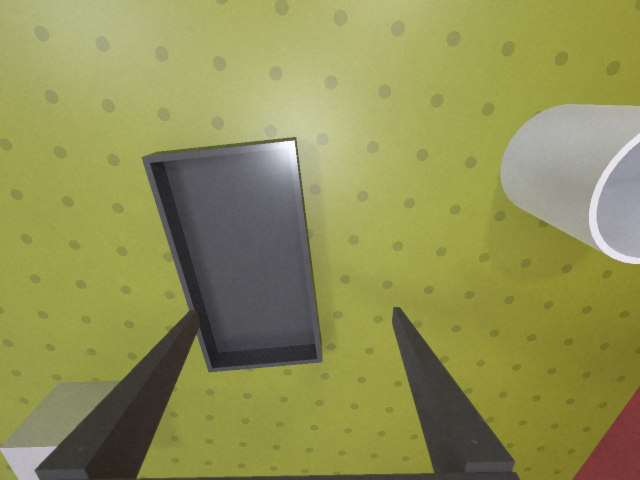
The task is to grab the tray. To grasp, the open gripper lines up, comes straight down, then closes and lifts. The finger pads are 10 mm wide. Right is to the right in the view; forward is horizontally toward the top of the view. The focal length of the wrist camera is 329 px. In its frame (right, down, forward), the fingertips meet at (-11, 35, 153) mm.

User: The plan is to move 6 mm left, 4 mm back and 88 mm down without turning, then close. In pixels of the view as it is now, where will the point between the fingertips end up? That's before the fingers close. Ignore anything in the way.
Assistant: (294, 246)

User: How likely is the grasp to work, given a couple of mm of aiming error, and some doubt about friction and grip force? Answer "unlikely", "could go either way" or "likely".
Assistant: likely
